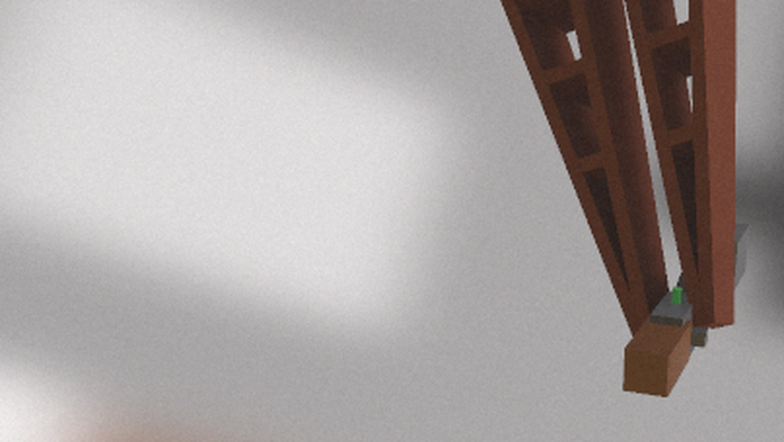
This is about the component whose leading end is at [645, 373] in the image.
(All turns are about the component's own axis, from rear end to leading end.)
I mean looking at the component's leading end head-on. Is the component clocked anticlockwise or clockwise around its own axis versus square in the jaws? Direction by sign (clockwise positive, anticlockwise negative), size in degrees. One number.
22
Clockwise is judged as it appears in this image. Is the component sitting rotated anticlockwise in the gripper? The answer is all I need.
no
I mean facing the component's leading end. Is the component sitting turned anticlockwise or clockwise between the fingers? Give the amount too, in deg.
22° clockwise
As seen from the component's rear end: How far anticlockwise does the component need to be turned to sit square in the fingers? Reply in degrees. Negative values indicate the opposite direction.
-22
